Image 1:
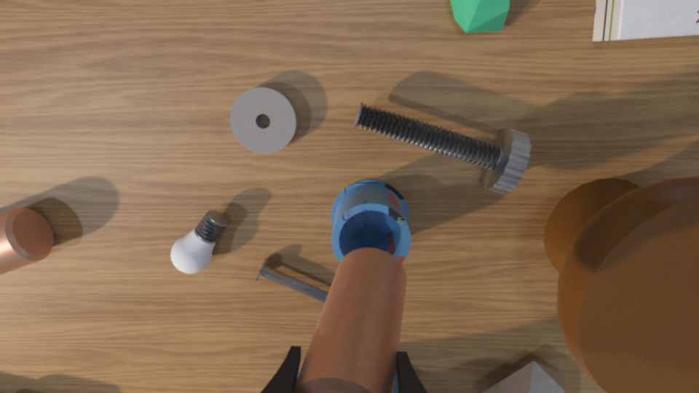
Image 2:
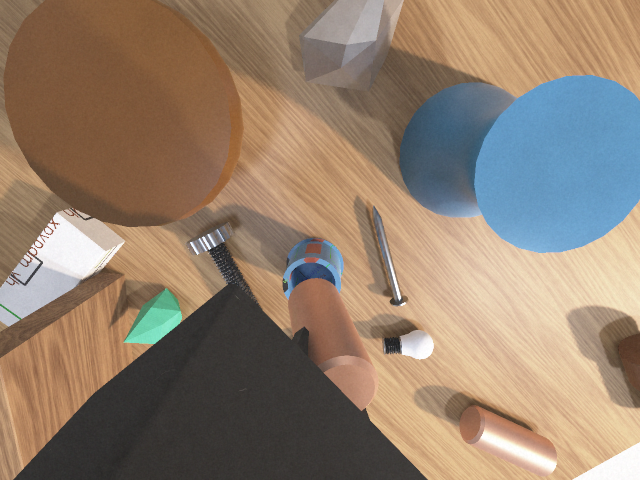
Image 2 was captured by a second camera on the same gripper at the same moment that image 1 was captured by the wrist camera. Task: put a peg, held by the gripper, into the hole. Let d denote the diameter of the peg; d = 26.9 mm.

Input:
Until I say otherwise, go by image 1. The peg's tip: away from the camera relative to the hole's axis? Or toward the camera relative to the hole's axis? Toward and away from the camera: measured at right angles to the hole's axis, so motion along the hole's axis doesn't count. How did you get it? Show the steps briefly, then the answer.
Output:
Image 1: tip at x=372, y=274, hole at x=371, y=241
Image 2: tip at x=313, y=300, hole at x=311, y=284
Let g be the gap along the axis, d the offset away from image 1's camera, and s the offset to the right in image 1
s ≈ -0.3 mm
In image 1 it looks 13.0 mm out along the axis: 0.39 g + 0.92 d = 13.0
In image 2 it looks 7.6 mm out along the axis: 0.42 g - 0.74 d - 0.52 s = 7.6
Solving: g = 24.4 mm, d = 3.8 mm
Answer: away
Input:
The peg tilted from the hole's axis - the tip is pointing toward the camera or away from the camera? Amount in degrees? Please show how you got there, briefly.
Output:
If it were straight, the peg would be seen about 27° from end-on
It's seen about 36° from end-on
Its tail end leans 36 - 27 = 9° away from the camera, so its tip points toward the camera
Answer: toward, 9°
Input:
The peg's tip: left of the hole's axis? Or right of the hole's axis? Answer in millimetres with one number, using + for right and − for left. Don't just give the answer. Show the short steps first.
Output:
Tip at x=372, y=274, hole at x=371, y=241
Gap along the axis ≈ 24.3 mm
Pushed straight in, it lands at x=371, y=249
Its miss has a component of 0.6 px left
Scale that way ≈ 2.3 px/mm
Offset = 0.6 / 2.3 = 0.3 mm
Answer: -0.3
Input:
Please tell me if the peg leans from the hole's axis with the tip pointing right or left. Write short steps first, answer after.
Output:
Tip at x=372, y=274
50 mm back along its center line: x=348, y=374
If it were straight, that would be at x=376, y=356
The difference has a component of 29.0 px left
At about 3.49 px/mm, that's 29.0 / 3.49 = 8.3 mm
Its tail end leans asin(8.3 / 50) = 10° that way, so its tip points right
Answer: right
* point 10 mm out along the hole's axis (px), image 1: x=371, y=250
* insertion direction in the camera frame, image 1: [0.03, -0.30, 0.95]
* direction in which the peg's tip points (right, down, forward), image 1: [0.18, -0.43, 0.89]
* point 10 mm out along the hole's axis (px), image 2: x=310, y=292
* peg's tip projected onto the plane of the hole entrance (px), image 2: x=316, y=280
